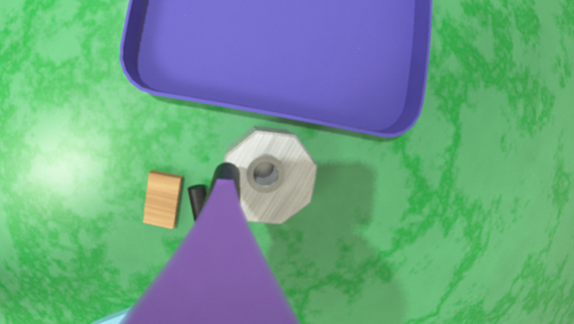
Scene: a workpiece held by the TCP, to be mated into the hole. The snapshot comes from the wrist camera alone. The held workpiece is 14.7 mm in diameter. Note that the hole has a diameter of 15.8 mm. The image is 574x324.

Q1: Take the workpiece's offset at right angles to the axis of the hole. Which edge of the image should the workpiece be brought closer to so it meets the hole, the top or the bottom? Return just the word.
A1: bottom
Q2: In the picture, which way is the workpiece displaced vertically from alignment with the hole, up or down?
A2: Up
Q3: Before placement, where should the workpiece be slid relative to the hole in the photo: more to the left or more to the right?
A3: It should be slid more to the right.
